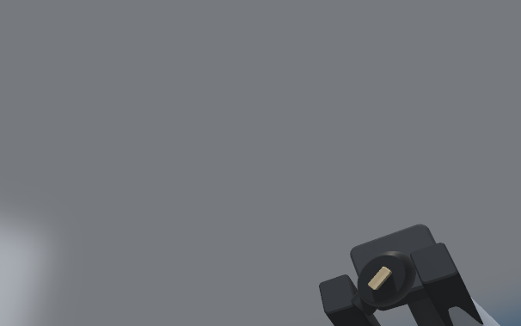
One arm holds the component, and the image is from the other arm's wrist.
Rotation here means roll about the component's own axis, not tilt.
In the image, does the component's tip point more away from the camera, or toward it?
Toward
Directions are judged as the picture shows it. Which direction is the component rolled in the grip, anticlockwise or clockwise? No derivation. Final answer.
Anticlockwise
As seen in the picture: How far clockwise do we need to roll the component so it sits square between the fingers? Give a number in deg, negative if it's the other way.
30
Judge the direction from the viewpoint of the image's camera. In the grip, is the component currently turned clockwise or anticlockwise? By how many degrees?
Anticlockwise, 30°
